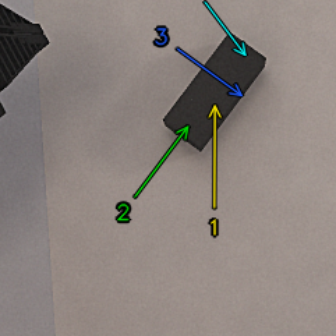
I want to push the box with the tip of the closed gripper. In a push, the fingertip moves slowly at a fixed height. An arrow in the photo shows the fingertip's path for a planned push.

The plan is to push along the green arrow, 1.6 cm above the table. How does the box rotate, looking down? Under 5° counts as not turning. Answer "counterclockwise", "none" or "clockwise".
none
